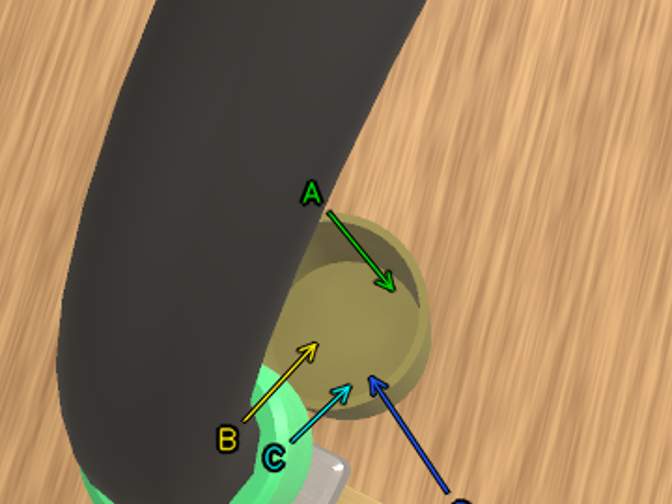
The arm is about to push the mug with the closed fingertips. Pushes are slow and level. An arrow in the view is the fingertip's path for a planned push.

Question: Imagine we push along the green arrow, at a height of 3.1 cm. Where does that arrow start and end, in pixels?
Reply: From (329, 212) to (391, 288)

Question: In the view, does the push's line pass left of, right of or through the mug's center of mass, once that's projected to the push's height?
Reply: Right of it

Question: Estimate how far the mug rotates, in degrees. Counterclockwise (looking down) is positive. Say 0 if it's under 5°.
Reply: -37
